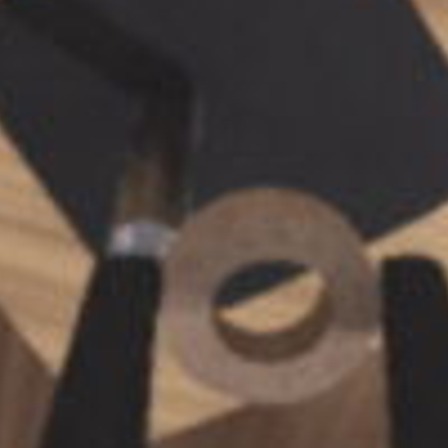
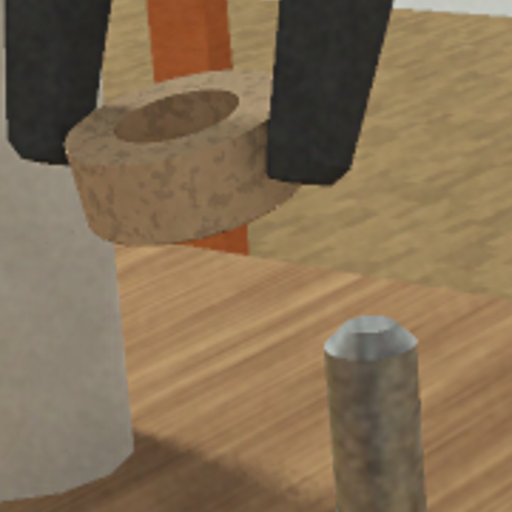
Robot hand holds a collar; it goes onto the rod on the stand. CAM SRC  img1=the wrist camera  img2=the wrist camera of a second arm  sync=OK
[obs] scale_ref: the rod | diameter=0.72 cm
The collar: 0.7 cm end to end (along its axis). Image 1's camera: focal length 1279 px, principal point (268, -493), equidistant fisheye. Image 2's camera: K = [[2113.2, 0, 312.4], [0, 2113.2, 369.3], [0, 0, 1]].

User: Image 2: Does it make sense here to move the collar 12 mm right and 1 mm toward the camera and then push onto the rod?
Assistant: No. Swing the collar's back end 9 degrees right and 6 degrees away from the camera, pivoting on its leading end. Then make that move, and push it straight on.
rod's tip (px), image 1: (144, 262)
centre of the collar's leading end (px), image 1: (264, 281)
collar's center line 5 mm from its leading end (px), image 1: (270, 304)
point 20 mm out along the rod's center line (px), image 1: (123, 390)
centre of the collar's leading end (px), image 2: (199, 196)
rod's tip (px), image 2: (368, 324)
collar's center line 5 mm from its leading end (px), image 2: (182, 135)
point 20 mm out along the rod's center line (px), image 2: (351, 68)
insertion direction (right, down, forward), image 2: [0.07, 0.93, 0.35]
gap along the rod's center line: 11 mm
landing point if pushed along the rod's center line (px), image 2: (212, 333)
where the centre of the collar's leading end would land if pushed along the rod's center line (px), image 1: (264, 217)
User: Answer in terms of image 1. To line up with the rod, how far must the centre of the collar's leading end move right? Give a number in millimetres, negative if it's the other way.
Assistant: -10
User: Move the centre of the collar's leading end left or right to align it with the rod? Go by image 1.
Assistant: left
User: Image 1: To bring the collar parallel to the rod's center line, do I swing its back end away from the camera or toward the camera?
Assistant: away
